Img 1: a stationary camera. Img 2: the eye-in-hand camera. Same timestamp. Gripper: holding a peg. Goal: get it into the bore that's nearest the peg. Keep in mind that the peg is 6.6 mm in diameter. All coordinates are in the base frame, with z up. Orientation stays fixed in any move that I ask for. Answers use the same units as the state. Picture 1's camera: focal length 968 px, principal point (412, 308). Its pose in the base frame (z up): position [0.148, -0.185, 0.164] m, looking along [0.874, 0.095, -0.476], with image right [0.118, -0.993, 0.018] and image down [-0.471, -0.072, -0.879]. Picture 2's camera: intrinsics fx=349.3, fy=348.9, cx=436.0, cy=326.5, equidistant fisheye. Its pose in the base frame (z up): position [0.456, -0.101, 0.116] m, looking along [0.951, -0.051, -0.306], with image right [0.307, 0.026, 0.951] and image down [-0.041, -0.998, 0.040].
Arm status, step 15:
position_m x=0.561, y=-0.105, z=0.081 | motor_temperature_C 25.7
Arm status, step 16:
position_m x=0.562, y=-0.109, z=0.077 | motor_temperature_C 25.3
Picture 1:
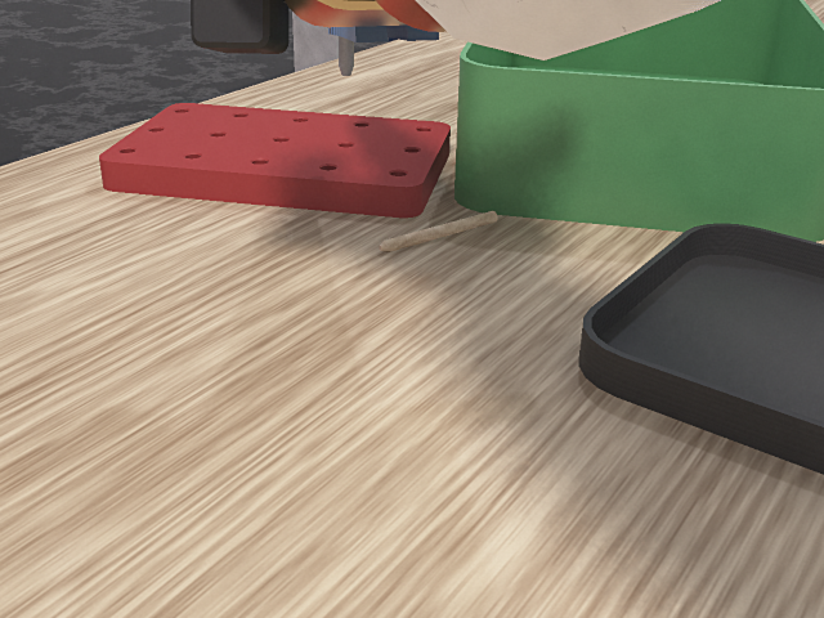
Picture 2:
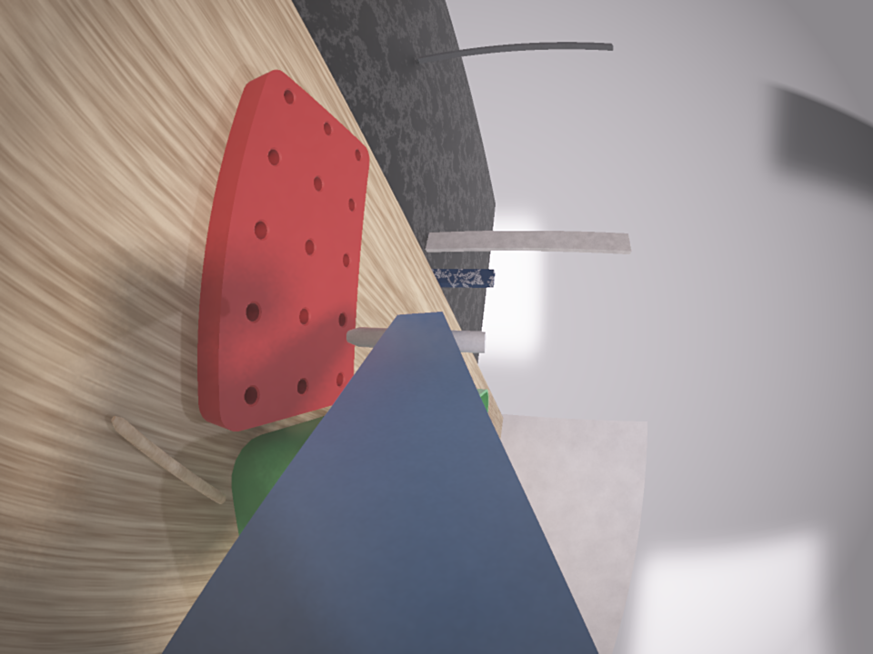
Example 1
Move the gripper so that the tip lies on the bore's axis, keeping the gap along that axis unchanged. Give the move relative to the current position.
x=-0.007, y=0.007, z=0.000
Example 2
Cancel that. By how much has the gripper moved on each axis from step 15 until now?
x=0.001, y=-0.004, z=-0.004
